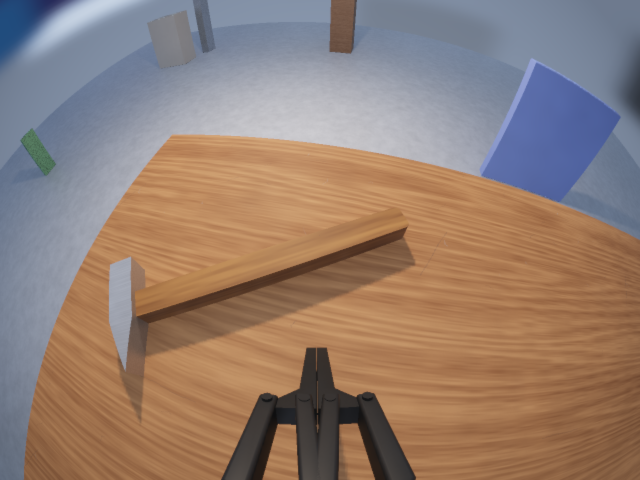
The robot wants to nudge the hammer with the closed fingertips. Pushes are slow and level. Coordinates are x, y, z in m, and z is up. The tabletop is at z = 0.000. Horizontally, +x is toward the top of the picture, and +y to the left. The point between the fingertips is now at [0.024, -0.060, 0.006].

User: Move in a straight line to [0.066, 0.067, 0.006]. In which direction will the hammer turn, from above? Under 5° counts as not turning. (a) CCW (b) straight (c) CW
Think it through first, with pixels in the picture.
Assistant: The push goes from [316, 354] to [144, 280].
In the picture, it goes mostly left.
The center of mass is at [144, 301]. Projected to the push's height, it's at [148, 303].
The push's line passes above the center of mass.
Pushing left, above the center of mass, turns it counterclockwise.
Answer: a
